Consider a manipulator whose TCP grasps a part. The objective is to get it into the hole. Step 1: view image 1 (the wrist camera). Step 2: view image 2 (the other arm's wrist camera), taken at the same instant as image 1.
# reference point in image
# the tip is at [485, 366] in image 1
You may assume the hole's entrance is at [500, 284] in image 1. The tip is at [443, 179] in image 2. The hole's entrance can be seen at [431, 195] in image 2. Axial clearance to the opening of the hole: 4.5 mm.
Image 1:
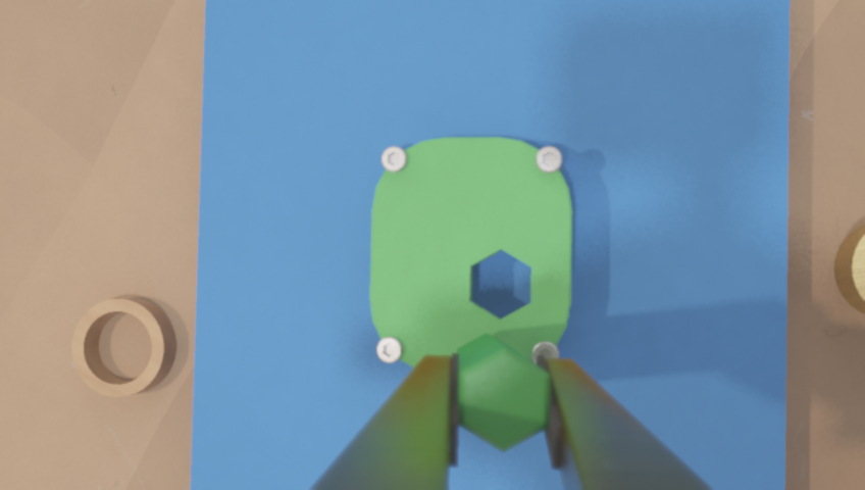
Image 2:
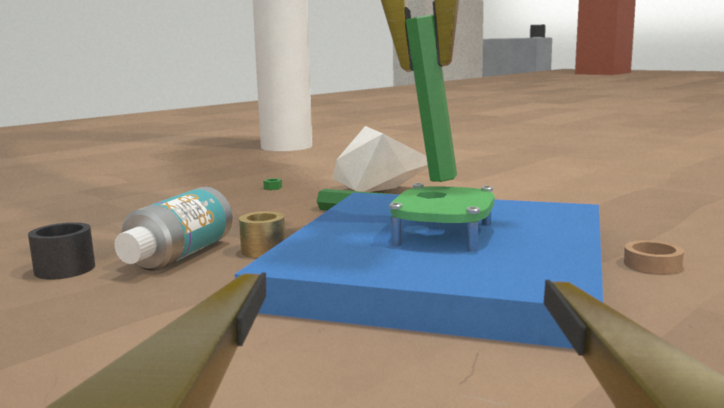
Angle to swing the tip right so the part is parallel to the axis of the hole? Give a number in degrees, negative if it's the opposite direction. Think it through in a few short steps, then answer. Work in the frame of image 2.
Tip at [443, 179]
50 mm back along its center line: [430, 85]
If it were straight, that would be at [444, 84]
The difference has a component of 14.0 px left
At about 1.94 px/mm, that's 14.0 / 1.94 = 7.2 mm
Its rear end leans asin(7.2 / 50) = 8° that way, so its tip points right
Answer: -8
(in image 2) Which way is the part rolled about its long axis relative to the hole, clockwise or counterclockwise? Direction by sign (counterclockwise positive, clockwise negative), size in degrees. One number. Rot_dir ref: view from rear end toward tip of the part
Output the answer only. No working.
0
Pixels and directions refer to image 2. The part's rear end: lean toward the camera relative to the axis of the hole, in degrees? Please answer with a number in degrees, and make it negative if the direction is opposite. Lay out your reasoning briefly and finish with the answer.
If it were straight, the part would be seen about 78° from end-on
It's seen about 79° from end-on
Its rear end leans 79 - 78 = 1° away from the camera, so its tip points toward the camera
Answer: -1
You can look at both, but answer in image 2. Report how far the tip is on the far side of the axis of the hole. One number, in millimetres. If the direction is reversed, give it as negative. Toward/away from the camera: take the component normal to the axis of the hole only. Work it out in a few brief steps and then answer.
Tip at [443, 179], hole at [431, 195]
Gap along the axis ≈ 4.5 mm
Pushed straight in, it lands at [443, 187]
Its miss has a component of 7.7 px away from the camera
Scale that way ≈ 0.43 px/mm
Offset = 7.7 / 0.43 = 17.9 mm
Answer: 17.9
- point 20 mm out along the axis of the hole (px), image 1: [491, 284]
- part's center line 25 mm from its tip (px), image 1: [489, 373]
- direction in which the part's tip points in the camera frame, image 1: [0.02, 0.06, 1.00]
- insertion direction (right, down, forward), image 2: [0.03, 0.97, 0.24]
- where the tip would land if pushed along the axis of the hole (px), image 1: [487, 364]
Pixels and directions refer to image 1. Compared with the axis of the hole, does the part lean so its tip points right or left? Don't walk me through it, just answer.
left
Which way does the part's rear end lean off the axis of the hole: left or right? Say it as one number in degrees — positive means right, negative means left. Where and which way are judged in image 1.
8
